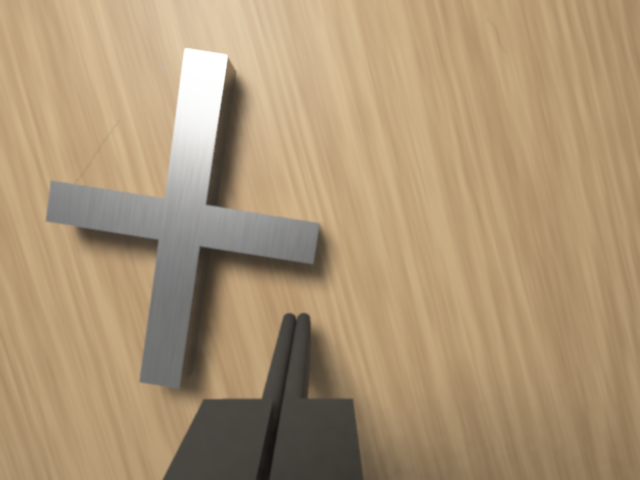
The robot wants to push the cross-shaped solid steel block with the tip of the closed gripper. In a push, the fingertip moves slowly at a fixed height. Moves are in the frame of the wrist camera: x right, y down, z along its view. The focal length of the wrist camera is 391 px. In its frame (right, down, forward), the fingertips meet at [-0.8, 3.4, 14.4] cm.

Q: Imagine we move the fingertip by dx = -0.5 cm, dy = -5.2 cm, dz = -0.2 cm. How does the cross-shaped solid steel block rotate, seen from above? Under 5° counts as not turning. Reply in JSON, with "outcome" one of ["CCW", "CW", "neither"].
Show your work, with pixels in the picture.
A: The push goes from [297, 333] to [284, 190].
In the picture, it goes mostly up.
The center of mass is at [189, 222].
The push's line passes right of the center of mass.
Pushing up, right of the center of mass, turns it counterclockwise.
Answer: {"outcome": "CCW"}

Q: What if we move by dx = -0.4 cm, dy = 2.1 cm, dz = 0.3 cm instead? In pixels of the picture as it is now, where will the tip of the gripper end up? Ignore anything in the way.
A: [286, 387]

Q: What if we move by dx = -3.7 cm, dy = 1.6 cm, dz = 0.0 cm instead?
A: [196, 376]

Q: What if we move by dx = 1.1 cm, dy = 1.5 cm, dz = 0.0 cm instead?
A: [326, 373]

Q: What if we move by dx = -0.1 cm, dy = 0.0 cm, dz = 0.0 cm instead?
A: [293, 333]
